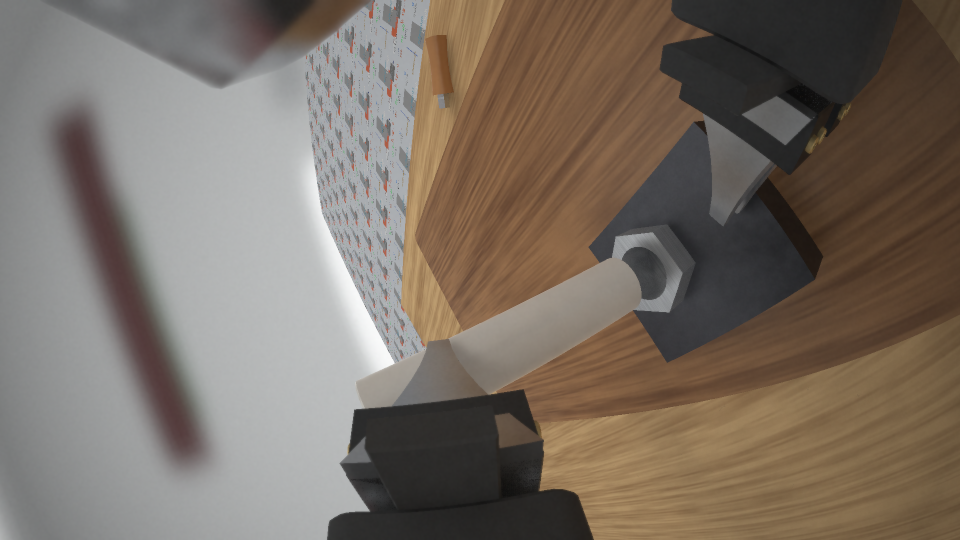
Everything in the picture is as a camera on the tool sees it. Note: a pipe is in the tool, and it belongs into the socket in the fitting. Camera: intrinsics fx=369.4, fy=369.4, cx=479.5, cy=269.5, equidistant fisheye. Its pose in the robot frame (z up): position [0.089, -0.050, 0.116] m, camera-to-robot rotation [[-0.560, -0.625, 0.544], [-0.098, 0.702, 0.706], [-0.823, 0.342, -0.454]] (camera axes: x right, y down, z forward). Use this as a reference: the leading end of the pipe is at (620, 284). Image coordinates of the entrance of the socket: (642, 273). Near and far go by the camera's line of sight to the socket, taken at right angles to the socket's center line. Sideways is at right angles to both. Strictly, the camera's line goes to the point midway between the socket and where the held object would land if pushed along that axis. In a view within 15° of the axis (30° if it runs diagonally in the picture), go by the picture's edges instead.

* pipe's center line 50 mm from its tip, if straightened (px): (531, 337)

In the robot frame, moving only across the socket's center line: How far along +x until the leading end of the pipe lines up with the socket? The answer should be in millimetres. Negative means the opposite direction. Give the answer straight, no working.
-2.4
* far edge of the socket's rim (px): (626, 284)
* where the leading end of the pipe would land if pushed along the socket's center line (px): (637, 273)

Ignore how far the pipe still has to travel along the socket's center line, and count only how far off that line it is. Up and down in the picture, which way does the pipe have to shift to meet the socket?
Down

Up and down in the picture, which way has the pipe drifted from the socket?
Up
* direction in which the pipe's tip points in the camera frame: [0.87, -0.38, 0.30]

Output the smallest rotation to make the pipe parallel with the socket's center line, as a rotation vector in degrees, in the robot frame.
[8, -5, 0]

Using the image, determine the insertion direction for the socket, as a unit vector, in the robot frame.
[0.00, 0.00, -1.00]
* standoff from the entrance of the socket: 12.5 mm

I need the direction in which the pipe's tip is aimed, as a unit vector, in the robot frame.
[-0.09, -0.14, -0.99]

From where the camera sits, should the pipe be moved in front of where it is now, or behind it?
in front

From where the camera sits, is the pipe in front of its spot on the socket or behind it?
behind
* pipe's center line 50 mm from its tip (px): (521, 339)

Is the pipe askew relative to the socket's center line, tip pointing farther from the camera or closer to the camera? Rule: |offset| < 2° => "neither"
closer

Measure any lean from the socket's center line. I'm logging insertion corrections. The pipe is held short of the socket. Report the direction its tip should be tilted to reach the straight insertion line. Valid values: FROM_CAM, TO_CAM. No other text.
FROM_CAM
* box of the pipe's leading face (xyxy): [601, 257, 641, 309]
